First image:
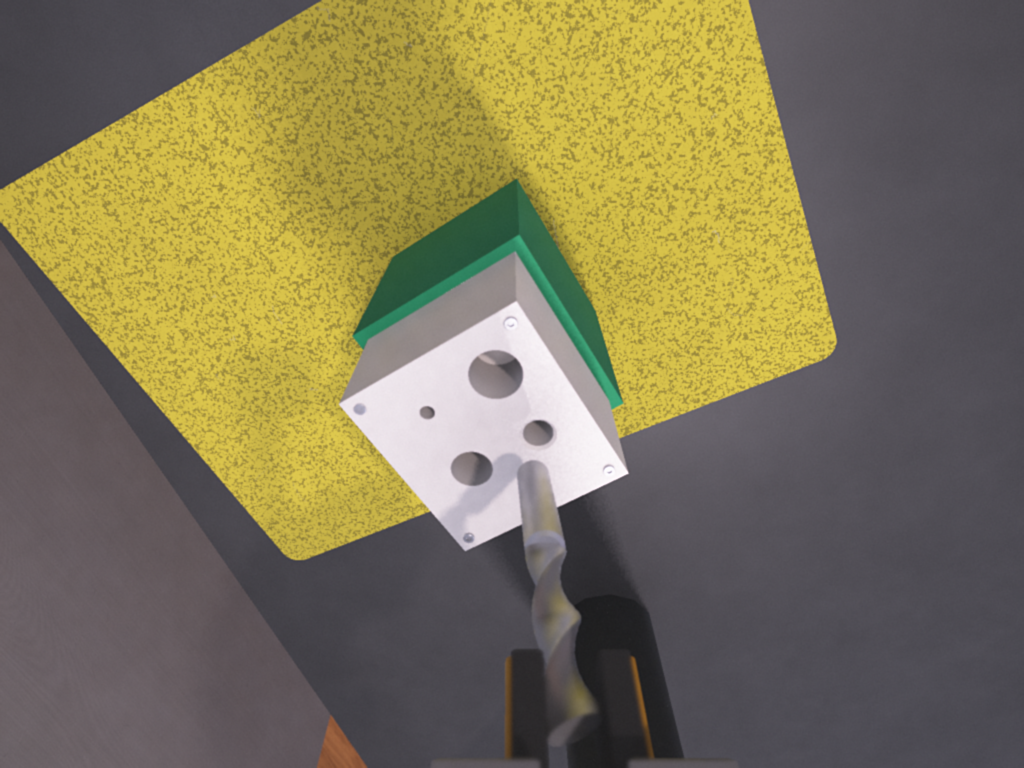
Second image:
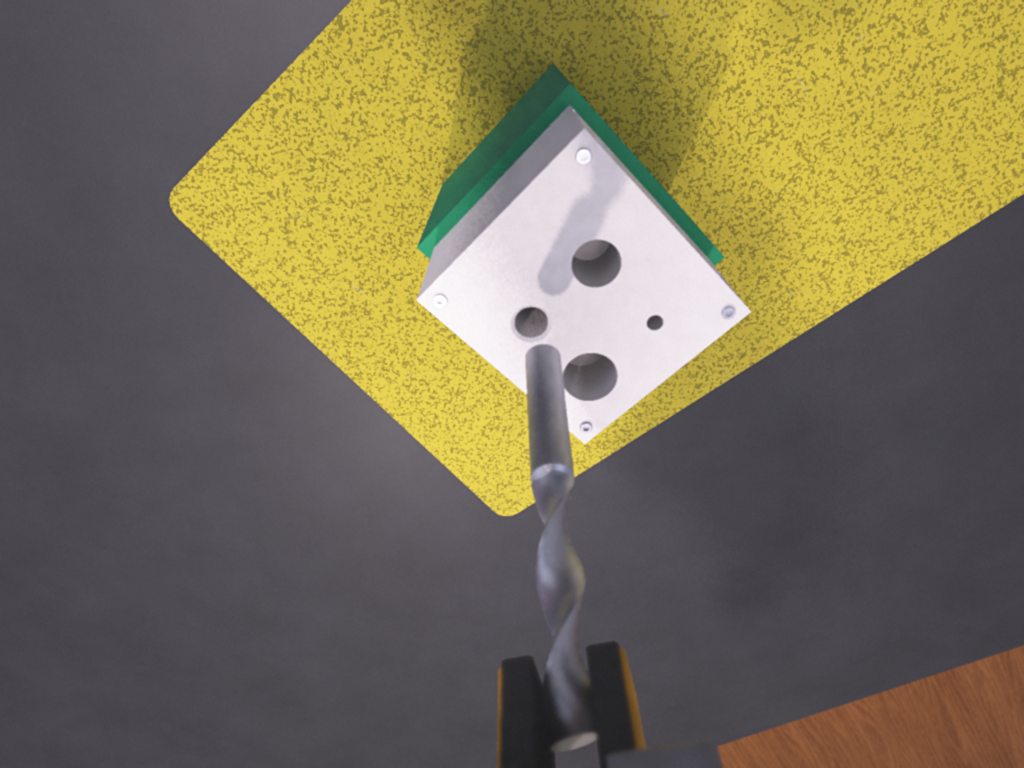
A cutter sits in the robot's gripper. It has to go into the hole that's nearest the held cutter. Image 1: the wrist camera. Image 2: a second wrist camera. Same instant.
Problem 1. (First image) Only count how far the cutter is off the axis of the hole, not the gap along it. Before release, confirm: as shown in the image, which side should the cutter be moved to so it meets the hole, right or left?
Right
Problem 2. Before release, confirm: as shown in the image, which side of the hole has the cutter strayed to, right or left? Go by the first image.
Left
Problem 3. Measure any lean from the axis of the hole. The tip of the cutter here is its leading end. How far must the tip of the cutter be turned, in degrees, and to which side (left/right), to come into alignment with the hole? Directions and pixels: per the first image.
3 degrees, right
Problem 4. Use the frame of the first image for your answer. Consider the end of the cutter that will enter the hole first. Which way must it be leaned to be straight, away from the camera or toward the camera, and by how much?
Toward the camera, 12°
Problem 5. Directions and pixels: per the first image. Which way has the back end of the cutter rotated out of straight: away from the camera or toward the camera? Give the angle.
Toward the camera, 12°
